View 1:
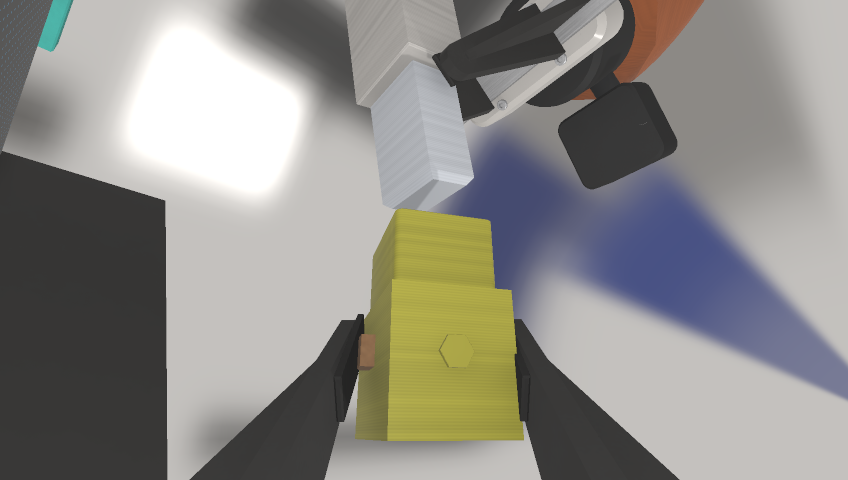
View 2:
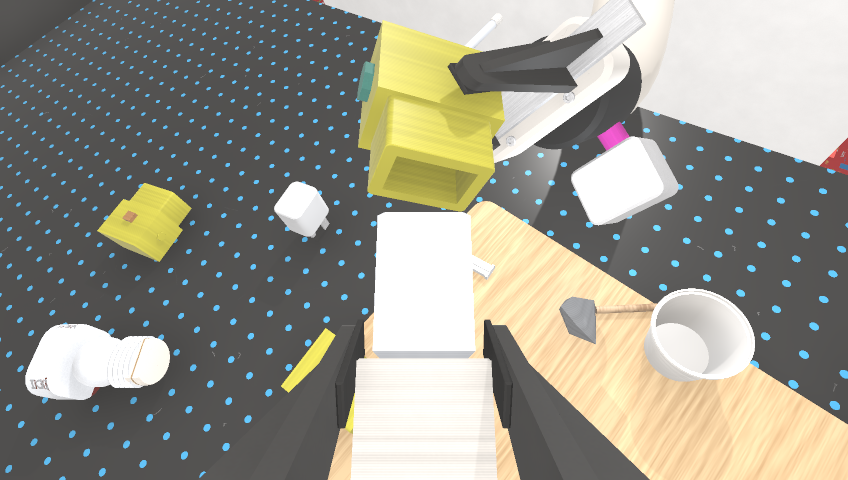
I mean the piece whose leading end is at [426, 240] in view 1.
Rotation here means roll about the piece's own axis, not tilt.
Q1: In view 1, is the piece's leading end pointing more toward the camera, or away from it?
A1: away
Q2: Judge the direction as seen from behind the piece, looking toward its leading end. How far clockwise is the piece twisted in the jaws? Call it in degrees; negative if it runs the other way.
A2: 17
